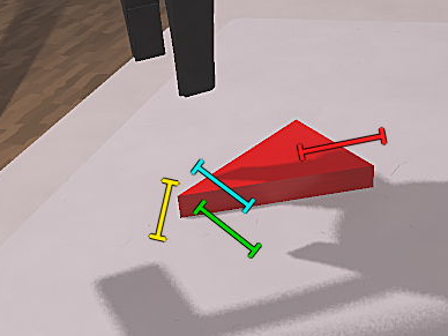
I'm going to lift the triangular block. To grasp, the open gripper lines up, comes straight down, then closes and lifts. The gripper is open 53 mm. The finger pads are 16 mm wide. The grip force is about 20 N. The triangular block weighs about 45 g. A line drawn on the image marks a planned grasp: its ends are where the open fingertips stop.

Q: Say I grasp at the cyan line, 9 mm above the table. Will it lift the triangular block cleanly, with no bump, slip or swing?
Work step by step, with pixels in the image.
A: Open fingertips: (197, 166) and (248, 205)
Way in: clear.
The fingers overlap it by 4 mm from their tips.
Width at the pads: 25 mm
Once gripped, the pads press on it about 20° from head-on.
Weight: about 45 g
Center of mass: (284, 168), 39 mm horizontally from the middle of where it's gripped
The pads can hold that.
Answer: Yes.
